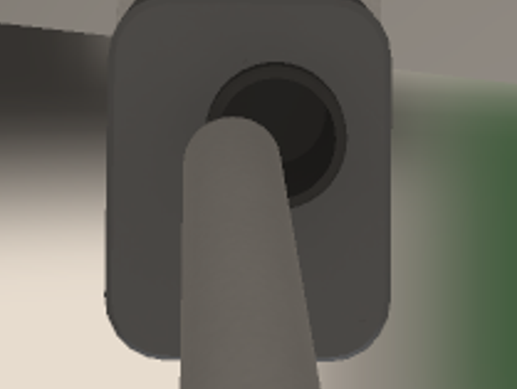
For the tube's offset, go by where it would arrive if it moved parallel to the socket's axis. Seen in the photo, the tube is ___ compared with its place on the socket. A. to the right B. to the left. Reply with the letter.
B
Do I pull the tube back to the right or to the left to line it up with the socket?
right
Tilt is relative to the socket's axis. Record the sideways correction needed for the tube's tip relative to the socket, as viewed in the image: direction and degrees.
Right, 2°
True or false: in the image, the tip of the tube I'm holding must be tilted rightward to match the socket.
True
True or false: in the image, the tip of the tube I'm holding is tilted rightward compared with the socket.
False
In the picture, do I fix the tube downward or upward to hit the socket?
Fix it upward in the picture.
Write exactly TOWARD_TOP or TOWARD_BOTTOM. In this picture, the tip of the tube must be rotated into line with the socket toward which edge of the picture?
TOWARD_BOTTOM
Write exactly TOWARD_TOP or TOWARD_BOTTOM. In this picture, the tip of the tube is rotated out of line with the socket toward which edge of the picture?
TOWARD_TOP
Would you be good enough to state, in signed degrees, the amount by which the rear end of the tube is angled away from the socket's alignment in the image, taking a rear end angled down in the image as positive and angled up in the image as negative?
+11°
